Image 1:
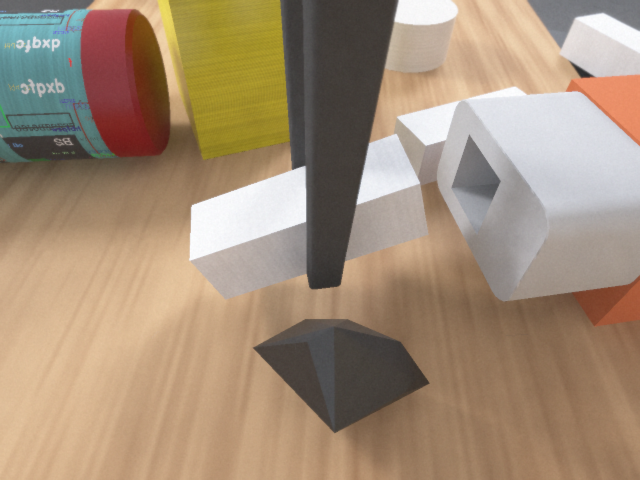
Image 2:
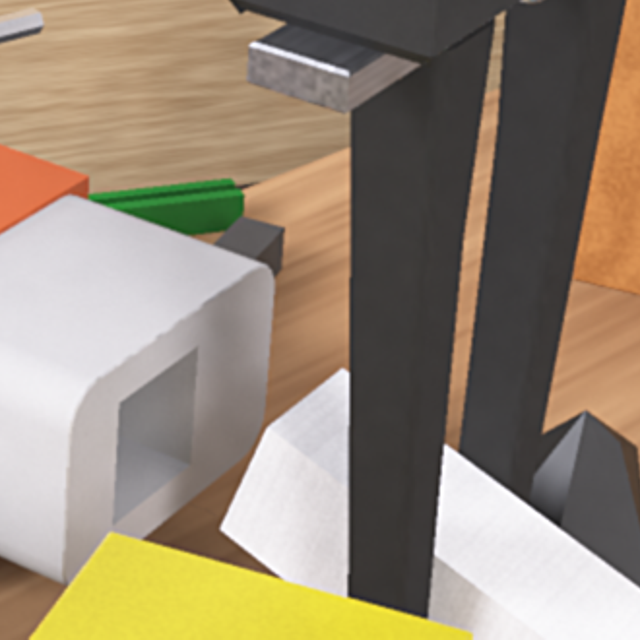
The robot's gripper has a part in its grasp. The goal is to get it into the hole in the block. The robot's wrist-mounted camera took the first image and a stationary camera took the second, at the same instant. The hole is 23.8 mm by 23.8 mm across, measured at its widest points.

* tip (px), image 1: [412, 184]
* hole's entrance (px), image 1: [473, 185]
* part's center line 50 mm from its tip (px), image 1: [264, 234]
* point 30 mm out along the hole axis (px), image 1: [386, 193]
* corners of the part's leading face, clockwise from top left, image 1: [396, 133], [420, 183], [428, 234], [406, 185]
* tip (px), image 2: [281, 448]
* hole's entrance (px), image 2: [155, 434]
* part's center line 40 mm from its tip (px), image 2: [478, 598]
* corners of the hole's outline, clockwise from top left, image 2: [119, 403], [198, 345], [190, 464], [112, 526]
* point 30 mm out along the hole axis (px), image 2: [307, 497]
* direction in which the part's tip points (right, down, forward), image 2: [-0.76, -0.53, 0.37]
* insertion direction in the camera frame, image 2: [-0.82, -0.25, 0.51]
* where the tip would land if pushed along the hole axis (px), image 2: [166, 401]
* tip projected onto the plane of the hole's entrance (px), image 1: [481, 178]

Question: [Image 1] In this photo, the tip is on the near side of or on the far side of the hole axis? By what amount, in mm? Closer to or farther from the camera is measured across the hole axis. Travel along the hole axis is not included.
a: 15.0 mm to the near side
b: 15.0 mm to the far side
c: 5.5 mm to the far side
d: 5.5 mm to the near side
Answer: d

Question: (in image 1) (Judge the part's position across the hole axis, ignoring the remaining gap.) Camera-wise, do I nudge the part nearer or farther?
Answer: farther

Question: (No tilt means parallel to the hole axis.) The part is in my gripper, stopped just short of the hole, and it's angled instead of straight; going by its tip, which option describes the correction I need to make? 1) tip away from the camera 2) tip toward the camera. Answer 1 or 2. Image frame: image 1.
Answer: 1

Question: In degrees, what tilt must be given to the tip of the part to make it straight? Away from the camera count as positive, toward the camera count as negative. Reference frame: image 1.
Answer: +13°

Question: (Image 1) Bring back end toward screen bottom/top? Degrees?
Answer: Toward screen top, 13°

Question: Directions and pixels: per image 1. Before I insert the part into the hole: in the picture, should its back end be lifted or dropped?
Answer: Lifted

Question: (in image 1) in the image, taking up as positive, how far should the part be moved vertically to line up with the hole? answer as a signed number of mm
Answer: -2.0 mm

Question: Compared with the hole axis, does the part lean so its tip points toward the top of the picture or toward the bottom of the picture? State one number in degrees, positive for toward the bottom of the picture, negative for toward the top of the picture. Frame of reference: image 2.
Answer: -15

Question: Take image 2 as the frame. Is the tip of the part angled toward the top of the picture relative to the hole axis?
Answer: yes

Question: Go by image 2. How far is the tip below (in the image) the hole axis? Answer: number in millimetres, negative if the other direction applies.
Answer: -5.8

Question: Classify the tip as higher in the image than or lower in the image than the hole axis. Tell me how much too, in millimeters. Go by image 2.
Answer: higher, 5.8 mm
